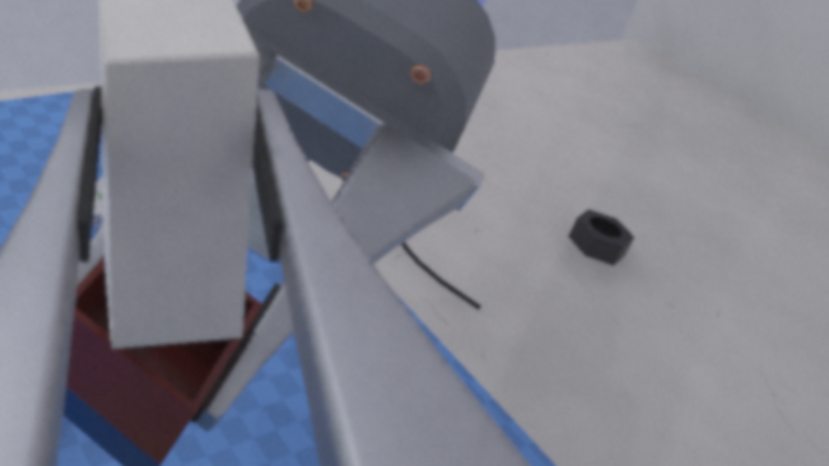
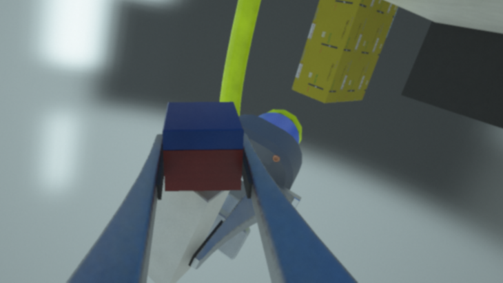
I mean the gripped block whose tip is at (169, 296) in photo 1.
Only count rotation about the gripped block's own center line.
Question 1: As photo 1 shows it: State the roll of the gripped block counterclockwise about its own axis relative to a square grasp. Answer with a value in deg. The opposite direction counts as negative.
6
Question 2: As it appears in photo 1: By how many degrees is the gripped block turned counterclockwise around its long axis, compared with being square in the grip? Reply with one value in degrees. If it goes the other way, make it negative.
6
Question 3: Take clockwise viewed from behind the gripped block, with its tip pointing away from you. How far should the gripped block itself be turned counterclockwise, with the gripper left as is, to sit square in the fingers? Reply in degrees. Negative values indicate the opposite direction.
-6
